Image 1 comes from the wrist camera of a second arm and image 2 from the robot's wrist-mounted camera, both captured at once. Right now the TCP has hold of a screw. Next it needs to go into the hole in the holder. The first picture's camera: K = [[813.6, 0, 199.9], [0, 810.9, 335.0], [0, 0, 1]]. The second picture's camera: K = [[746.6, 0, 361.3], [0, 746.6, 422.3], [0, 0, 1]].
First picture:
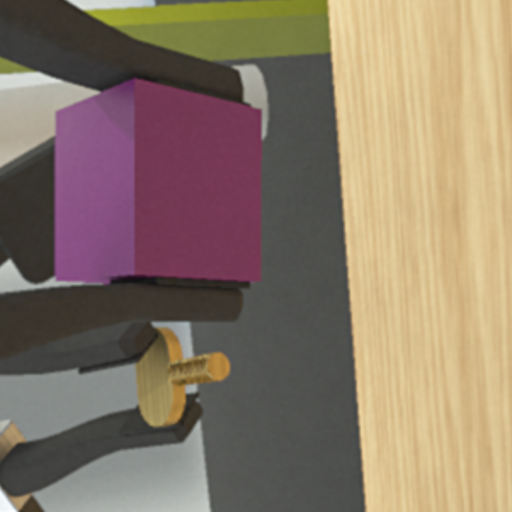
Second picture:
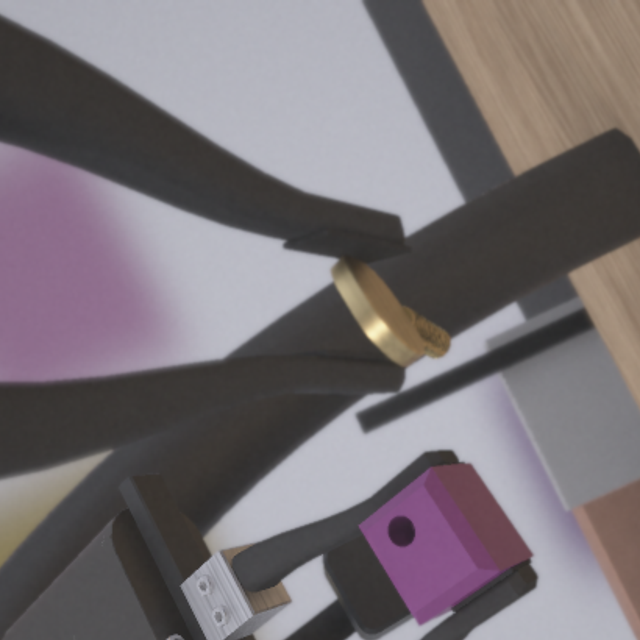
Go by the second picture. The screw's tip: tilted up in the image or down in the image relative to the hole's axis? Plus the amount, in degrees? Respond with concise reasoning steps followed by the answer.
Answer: Tip at [438, 344]
20 mm back along its center line: [376, 308]
If it were straight, that would be at [375, 332]
The difference has a component of 23.9 px up in the image
At about 7.02 px/mm, that's 23.9 / 7.02 = 3.4 mm
Its tail end leans asin(3.4 / 20) = 10° that way, so its tip points down in the image
Answer: down, 10 deg

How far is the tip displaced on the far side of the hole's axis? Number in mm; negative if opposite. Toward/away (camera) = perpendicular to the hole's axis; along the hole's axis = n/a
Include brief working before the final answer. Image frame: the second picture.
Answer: Tip at [438, 344], hole at [401, 531]
Gap along the axis ≈ 9.0 mm
Pushed straight in, it lands at [461, 349]
Its miss has a component of 68.2 px towards the camera
Scale that way ≈ 5.02 px/mm
Offset = 68.2 / 5.02 = 13.6 mm
Answer: -13.6
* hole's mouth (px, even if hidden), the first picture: [102, 237]
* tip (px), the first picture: [218, 366]
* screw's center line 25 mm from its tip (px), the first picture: [145, 378]
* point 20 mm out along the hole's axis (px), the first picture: [32, 248]
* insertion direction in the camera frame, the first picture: [0.64, 0.01, -0.77]
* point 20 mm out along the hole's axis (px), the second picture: [341, 546]
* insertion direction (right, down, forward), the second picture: [0.53, 0.00, 0.85]
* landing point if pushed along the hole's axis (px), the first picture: [255, 368]
